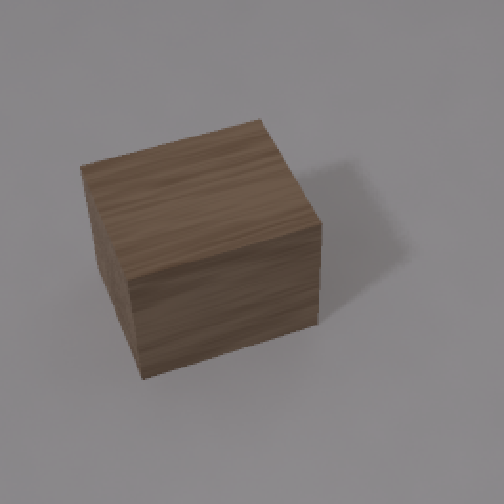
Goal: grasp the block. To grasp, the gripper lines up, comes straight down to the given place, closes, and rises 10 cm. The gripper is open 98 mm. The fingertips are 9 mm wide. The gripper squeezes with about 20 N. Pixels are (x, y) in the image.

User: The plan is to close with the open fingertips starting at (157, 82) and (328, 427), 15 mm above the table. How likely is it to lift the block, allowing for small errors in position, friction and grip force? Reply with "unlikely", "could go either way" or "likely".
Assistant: likely
